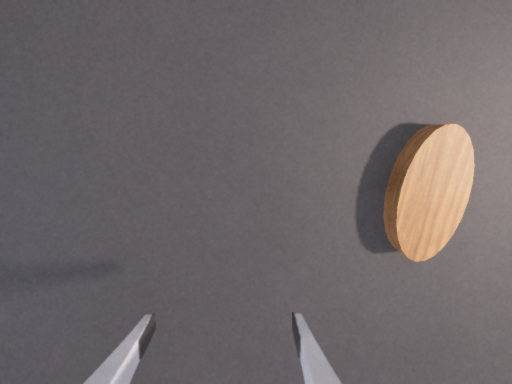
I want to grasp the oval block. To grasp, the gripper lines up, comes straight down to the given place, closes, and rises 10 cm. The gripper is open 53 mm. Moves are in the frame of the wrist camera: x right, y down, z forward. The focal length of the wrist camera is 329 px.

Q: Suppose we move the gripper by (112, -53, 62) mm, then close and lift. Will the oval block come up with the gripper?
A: Yes.
